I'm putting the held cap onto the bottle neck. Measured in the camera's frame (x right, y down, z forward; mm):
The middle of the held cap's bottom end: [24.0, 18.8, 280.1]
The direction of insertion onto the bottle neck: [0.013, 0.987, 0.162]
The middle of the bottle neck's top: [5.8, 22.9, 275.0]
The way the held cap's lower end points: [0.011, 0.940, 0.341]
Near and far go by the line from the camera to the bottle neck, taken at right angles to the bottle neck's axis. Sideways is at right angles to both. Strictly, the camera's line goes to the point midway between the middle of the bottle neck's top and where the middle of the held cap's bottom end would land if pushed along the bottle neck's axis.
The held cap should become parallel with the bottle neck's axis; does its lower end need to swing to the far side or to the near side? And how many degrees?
11° to the near side
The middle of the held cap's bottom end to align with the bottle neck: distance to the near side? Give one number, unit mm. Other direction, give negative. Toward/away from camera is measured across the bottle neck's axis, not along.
7
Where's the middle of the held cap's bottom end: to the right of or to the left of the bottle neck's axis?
right
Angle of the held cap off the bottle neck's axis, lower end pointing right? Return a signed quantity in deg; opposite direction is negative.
-1
